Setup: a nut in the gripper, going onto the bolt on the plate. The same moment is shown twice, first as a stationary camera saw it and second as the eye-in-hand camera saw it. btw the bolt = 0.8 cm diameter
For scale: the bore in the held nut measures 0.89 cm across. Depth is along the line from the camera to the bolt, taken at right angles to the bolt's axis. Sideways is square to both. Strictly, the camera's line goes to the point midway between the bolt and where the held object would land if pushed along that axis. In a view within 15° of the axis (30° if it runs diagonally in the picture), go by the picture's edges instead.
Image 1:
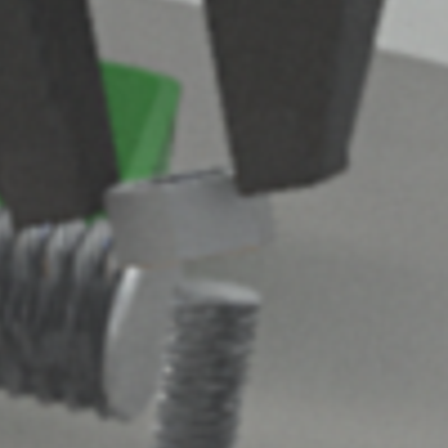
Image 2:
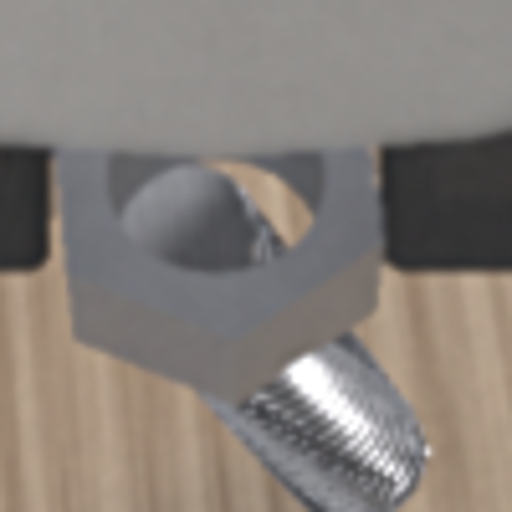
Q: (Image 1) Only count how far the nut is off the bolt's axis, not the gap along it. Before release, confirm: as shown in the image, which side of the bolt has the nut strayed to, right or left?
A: Left
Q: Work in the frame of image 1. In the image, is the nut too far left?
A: Yes
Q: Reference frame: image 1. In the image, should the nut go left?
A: No
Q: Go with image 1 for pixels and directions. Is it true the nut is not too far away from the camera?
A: No
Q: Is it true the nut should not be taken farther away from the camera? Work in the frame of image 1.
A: Yes
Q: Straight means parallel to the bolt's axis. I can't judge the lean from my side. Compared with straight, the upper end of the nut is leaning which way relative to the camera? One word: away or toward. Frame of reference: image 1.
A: away
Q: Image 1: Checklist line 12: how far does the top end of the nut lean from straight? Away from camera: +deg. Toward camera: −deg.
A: 5°
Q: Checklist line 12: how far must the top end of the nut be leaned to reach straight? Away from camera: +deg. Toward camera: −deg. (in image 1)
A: -5°
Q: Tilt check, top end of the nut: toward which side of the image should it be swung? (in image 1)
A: Right
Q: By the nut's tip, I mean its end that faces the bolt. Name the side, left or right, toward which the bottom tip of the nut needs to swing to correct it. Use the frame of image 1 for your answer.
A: left
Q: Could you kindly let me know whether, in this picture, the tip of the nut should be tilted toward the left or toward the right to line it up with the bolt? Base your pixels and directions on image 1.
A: The tip should be tilted toward the left.
